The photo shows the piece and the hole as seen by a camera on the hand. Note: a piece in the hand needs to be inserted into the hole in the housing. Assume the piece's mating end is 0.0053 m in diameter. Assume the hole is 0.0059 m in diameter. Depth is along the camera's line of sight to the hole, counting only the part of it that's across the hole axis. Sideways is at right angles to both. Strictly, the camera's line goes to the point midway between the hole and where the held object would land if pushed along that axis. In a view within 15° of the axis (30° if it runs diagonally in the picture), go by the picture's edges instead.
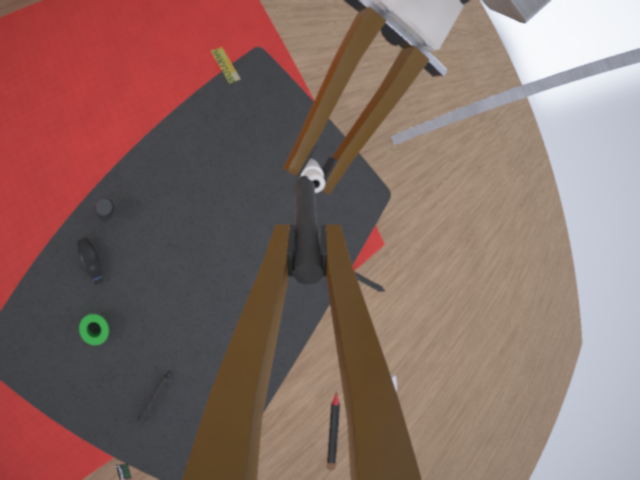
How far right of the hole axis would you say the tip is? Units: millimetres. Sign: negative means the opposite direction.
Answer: -5
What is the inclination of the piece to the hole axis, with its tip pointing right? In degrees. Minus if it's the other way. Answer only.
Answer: 9
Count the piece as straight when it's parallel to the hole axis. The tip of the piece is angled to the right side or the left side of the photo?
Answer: It is angled to the right side.
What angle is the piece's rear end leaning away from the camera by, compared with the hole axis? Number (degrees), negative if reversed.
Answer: 1
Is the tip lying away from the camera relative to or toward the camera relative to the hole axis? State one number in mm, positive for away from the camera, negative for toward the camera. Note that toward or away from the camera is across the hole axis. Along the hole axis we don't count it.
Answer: -6
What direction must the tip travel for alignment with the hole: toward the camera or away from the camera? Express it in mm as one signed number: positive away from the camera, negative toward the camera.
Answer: 6
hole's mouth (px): (315, 184)
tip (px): (304, 179)
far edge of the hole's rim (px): (317, 188)
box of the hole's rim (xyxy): [310, 179, 320, 188]
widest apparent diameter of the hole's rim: 10 px
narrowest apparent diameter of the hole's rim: 9 px
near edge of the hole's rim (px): (313, 179)
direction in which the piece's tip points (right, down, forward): [-0.06, -0.61, 0.79]
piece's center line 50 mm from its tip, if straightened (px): (322, 224)
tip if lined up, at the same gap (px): (315, 184)
